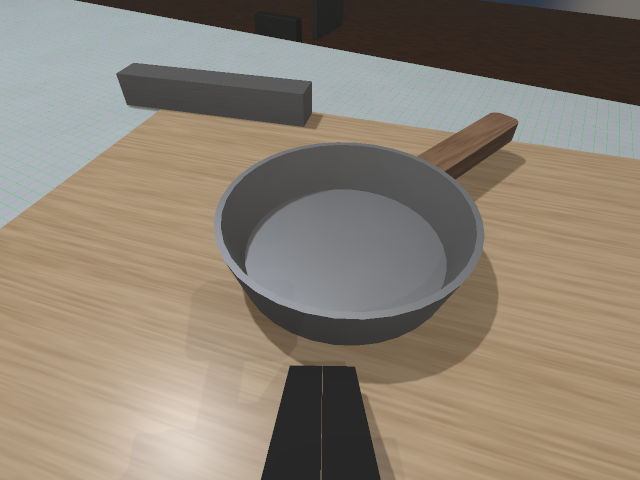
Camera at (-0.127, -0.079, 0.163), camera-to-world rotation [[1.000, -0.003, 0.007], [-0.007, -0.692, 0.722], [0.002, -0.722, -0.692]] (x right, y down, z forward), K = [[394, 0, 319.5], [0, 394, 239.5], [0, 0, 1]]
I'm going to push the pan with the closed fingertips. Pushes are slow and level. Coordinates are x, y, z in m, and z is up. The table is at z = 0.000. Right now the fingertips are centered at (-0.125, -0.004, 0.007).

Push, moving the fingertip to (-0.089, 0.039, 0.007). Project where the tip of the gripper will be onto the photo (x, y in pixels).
(393, 302)

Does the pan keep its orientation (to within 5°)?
No
